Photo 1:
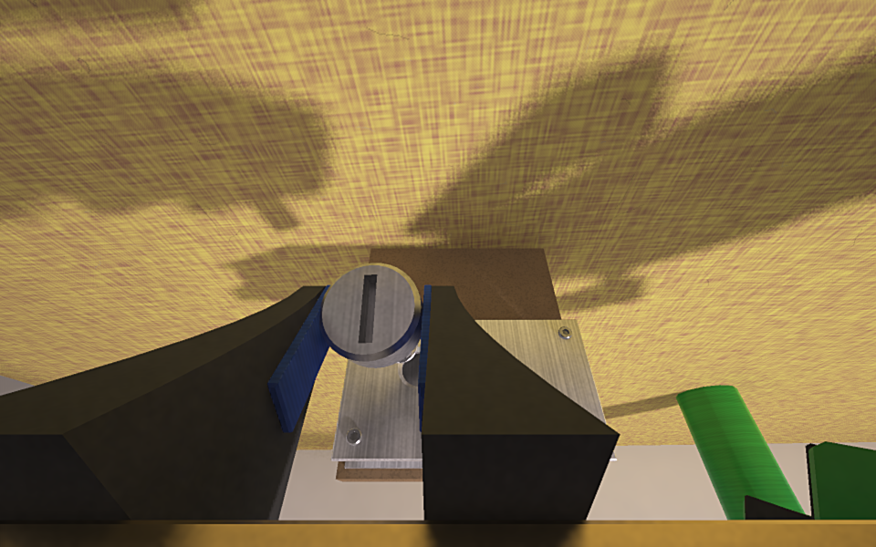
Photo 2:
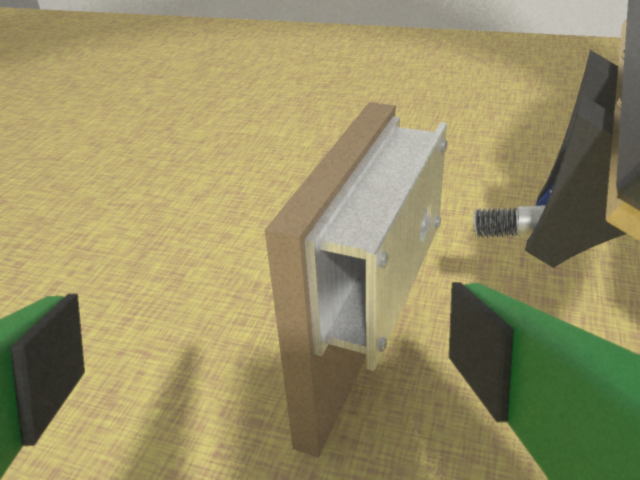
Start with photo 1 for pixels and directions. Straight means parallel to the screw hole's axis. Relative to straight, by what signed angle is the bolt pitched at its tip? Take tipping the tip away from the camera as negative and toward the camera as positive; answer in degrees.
-11°
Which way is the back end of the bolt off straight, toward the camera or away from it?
Toward the camera, by 11°.
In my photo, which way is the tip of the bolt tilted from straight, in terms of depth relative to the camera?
Away from the camera
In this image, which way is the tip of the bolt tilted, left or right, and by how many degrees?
Right, 7 degrees
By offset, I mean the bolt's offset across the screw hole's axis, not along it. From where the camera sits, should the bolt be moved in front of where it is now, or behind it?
in front
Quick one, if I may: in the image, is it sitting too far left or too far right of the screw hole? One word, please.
left
